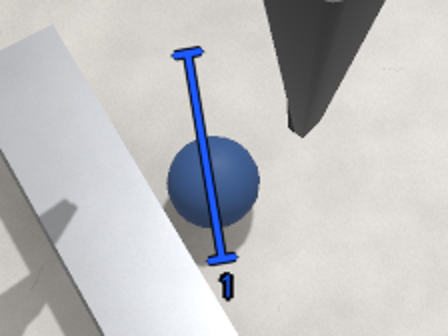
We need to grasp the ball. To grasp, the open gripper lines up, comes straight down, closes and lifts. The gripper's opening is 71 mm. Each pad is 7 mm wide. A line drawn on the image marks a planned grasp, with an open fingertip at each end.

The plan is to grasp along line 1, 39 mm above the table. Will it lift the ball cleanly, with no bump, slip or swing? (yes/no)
no
